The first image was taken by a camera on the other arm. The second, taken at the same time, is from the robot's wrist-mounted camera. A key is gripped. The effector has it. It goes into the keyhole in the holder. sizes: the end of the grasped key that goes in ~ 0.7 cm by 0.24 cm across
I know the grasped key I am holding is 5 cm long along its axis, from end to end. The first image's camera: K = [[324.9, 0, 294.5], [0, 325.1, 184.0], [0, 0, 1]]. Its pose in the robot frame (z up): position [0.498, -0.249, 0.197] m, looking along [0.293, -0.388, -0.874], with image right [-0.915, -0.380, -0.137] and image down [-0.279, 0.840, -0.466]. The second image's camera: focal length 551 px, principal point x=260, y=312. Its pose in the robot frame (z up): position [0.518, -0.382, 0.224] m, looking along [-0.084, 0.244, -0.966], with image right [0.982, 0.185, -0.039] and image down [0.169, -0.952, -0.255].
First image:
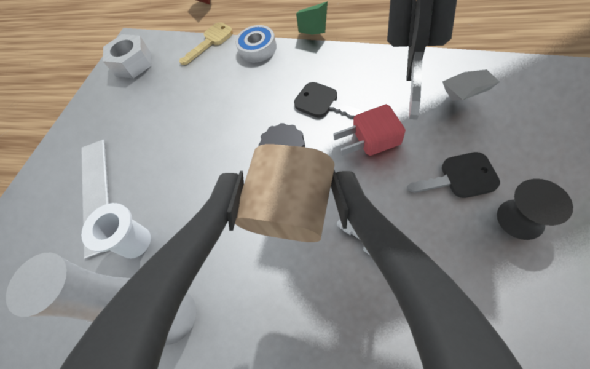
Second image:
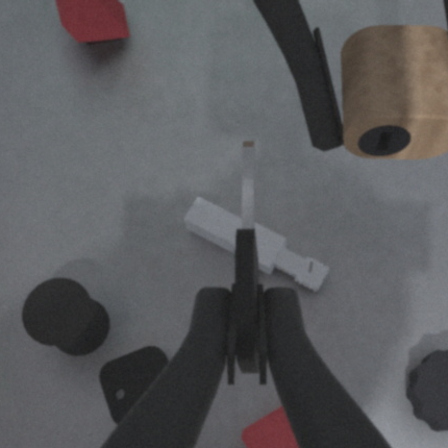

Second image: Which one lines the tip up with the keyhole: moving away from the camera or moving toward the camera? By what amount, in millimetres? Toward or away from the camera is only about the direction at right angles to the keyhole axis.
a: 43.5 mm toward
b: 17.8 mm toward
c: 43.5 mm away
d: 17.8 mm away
d
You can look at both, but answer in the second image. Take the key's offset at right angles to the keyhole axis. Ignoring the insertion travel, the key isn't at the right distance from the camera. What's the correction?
Move it farther from the camera.
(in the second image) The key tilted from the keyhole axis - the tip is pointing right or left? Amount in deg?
1 degree left
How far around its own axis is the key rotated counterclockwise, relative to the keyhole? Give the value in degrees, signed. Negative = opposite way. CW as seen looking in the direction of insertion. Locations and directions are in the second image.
2
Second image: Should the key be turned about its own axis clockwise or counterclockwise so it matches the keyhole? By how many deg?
2 degrees clockwise
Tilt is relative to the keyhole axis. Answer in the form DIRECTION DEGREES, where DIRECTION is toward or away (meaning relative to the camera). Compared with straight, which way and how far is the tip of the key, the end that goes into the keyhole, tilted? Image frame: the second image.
toward 2
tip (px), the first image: x=413, y=117
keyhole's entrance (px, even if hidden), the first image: x=306, y=160
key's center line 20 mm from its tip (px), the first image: x=416, y=68
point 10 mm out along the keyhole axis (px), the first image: x=311, y=136
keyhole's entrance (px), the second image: x=384, y=141
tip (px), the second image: x=248, y=143
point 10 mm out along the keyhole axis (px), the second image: x=386, y=176
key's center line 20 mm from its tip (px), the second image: x=248, y=227
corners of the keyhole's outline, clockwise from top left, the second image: x=381, y=132, x=393, y=132, x=386, y=150, x=375, y=149
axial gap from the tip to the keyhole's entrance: 10.8 mm
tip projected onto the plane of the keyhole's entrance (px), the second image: x=249, y=102
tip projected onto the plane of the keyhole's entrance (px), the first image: x=411, y=147
